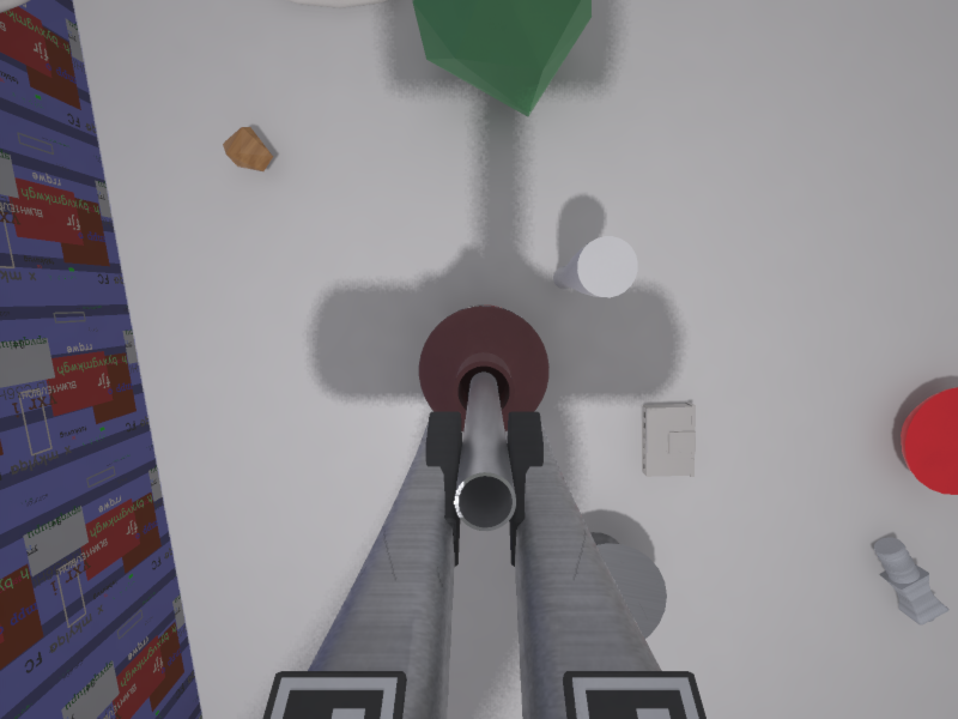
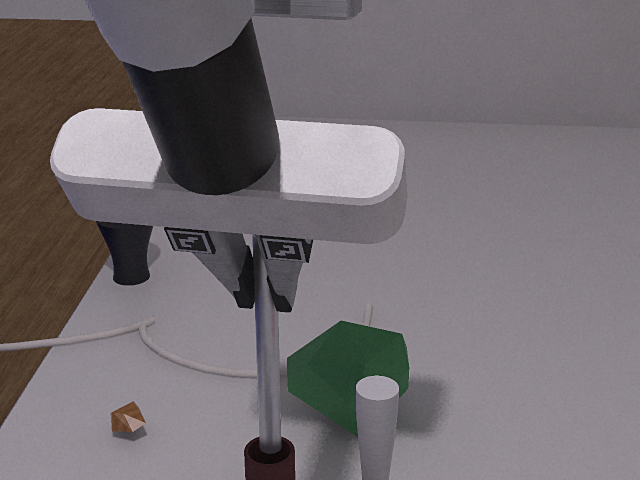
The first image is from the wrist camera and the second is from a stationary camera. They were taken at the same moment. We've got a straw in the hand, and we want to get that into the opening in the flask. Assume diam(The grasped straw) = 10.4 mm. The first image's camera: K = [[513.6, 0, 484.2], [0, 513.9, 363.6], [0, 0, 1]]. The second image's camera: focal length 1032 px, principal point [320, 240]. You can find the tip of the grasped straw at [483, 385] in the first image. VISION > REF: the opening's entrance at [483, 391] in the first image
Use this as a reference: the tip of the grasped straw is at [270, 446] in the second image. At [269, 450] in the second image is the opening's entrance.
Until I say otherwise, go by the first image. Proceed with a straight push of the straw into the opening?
Yes. It's lined up and straight, so push it straight in.
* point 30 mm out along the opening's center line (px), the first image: [483, 408]
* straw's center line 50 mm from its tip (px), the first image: [484, 415]
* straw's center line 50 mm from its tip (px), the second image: [268, 358]
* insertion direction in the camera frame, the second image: [0.01, 0.90, 0.44]
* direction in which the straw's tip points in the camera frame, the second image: [0.00, 0.89, 0.45]
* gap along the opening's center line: 0.2 mm
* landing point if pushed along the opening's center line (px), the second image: [270, 447]
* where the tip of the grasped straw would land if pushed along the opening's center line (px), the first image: [483, 385]
